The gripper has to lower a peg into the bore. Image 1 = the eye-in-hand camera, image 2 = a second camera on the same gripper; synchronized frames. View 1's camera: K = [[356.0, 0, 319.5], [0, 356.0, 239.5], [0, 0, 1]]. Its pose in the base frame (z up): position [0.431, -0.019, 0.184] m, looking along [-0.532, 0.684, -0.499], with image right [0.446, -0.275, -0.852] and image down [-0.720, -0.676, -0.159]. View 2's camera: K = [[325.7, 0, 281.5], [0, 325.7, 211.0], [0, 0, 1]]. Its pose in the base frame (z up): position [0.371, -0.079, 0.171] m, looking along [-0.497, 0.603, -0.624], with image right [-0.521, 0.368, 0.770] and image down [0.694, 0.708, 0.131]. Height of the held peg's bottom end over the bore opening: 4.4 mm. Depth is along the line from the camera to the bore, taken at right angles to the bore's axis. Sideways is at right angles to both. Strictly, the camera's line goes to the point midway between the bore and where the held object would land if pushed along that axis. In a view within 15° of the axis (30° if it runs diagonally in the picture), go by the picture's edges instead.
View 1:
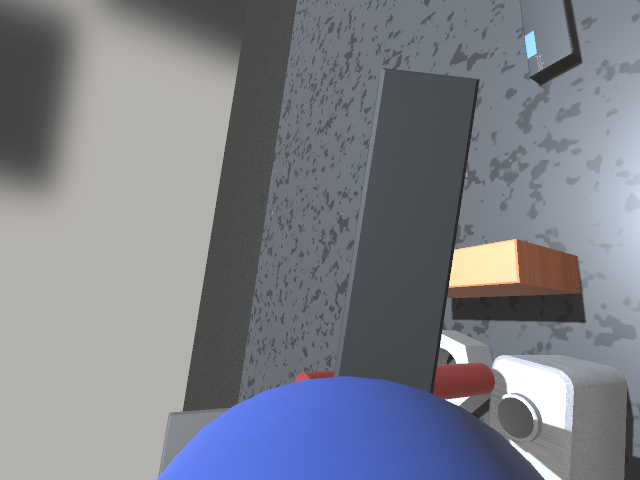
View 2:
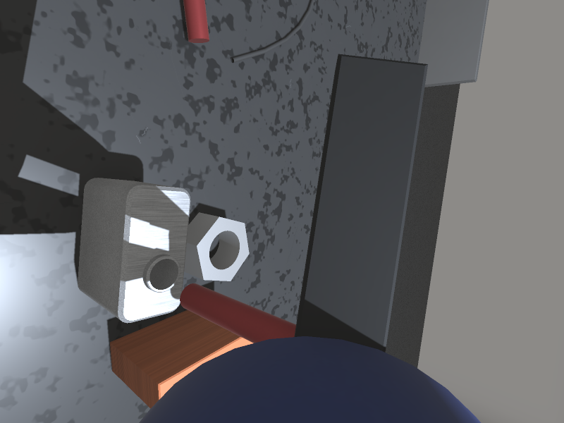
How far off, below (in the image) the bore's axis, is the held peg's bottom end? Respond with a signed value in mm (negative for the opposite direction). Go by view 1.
-14.4

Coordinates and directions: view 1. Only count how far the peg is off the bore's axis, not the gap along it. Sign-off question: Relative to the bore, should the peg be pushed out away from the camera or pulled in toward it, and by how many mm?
In toward the camera, 6.4 mm
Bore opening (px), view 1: [514, 417]
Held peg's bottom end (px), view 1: [481, 378]
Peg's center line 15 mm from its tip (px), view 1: [455, 380]
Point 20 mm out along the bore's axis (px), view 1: [480, 422]
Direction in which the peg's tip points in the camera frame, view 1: [0.85, 0.14, 0.50]
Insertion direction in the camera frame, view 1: [0.85, 0.16, 0.50]
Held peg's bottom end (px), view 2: [191, 296]
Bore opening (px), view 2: [164, 274]
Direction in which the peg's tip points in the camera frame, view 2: [-0.77, -0.11, 0.62]
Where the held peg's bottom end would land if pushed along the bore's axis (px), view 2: [185, 293]
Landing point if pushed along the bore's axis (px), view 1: [487, 378]

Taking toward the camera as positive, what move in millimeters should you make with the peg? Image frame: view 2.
15.4 mm
